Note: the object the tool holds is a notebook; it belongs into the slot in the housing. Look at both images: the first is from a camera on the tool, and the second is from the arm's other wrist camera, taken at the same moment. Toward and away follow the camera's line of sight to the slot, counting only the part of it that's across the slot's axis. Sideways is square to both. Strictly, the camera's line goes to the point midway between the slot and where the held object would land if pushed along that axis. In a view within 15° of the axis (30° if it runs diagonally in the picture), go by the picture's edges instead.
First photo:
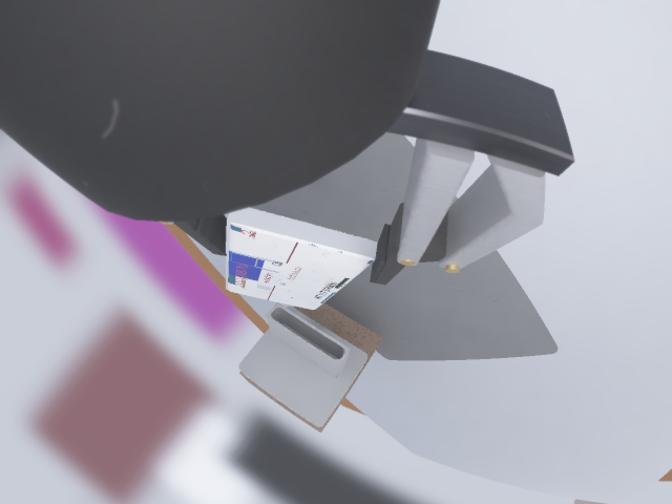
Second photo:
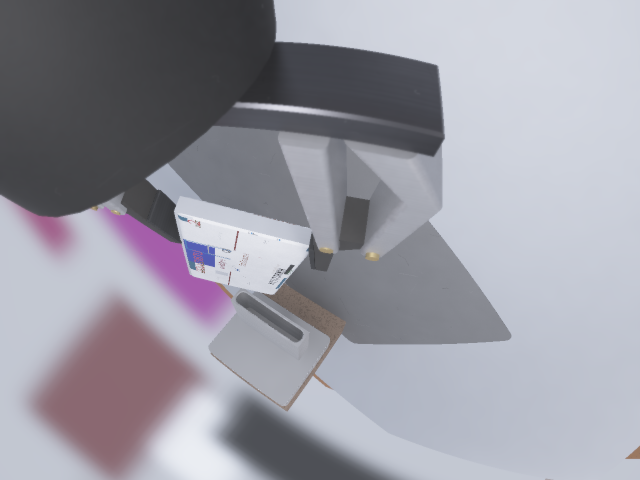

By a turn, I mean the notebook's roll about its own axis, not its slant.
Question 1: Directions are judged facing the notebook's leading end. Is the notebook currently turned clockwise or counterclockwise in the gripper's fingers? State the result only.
clockwise

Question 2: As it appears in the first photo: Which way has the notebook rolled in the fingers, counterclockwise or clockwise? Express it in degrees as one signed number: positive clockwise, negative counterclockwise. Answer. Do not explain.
-4

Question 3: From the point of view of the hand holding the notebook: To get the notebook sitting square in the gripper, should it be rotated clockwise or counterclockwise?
clockwise
